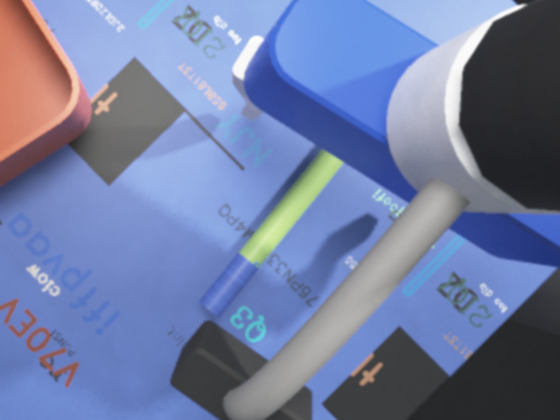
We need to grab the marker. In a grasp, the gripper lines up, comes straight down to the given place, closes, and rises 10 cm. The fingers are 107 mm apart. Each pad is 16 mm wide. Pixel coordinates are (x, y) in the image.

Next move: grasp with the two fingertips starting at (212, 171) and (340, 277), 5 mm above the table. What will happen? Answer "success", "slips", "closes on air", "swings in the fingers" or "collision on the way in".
success
